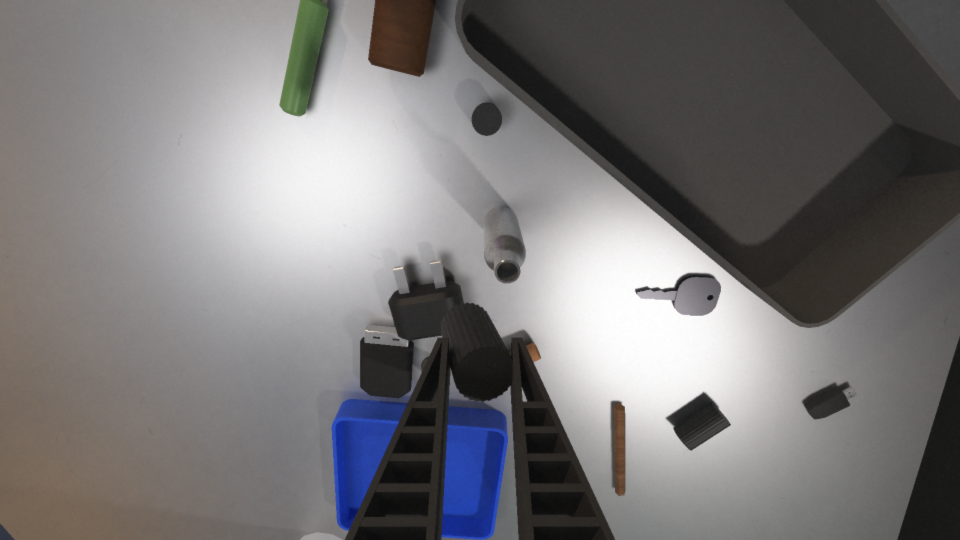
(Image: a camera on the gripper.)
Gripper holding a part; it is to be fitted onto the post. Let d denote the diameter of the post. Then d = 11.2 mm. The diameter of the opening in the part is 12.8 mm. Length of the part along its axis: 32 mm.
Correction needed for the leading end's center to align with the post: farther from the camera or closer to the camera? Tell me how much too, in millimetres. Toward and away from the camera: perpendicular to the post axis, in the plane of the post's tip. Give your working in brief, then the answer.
Leading end at x=465, y=326, post at x=507, y=272
Gap along the axis ≈ 37.8 mm
Pushed straight on, it lands at x=468, y=281
Its miss has a component of 8.1 px farther from the camera
Scale that way ≈ 2.12 px/mm
Offset = 8.1 / 2.12 = 3.8 mm
=> 3.8 mm closer

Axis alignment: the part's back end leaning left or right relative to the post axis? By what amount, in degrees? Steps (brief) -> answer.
Leading end at x=465, y=326
30 mm back along its center line: x=483, y=370
If it were straight, that would be at x=462, y=379
The difference has a component of 22.0 px right
At about 3.48 px/mm, that's 22.0 / 3.48 = 6.3 mm
Its back end leans asin(6.3 / 30) = 12° that way, so its leading end points left
=> 12° right

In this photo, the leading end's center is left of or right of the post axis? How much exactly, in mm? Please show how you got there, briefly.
Leading end at x=465, y=326, post at x=507, y=272
Gap along the axis ≈ 37.8 mm
Pushed straight on, it lands at x=468, y=281
Its miss has a component of 38.8 px left
Scale that way ≈ 2.32 px/mm
Offset = 38.8 / 2.32 = 16.7 mm
=> 16.7 mm left

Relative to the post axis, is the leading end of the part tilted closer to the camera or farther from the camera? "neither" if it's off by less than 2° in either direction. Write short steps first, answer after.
If it were straight, the part would be seen about 31° from end-on
It's seen about 27° from end-on
Its back end leans 31 - 27 = 4° closer to the camera, so its leading end points farther from the camera
=> farther
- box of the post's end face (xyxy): [494, 260, 520, 283]
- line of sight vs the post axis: 24°
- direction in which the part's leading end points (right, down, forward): [-0.20, -0.31, 0.93]
